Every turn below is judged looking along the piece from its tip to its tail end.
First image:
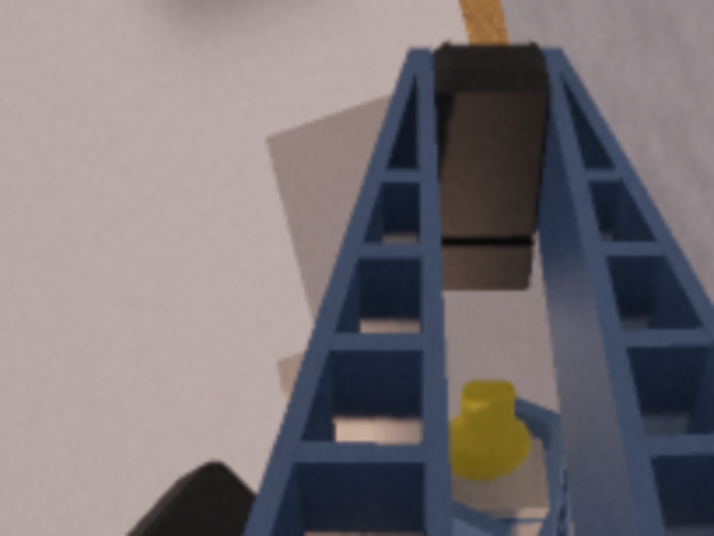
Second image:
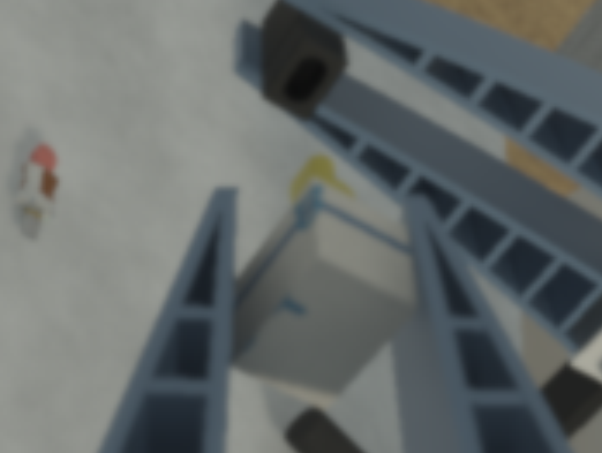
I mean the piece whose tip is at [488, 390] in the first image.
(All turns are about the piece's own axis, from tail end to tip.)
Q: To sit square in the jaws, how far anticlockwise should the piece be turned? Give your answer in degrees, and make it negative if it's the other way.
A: -29
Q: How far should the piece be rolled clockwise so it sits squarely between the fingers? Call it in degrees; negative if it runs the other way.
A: 29
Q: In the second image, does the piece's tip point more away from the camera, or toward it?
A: Away
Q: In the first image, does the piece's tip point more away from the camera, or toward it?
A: Toward
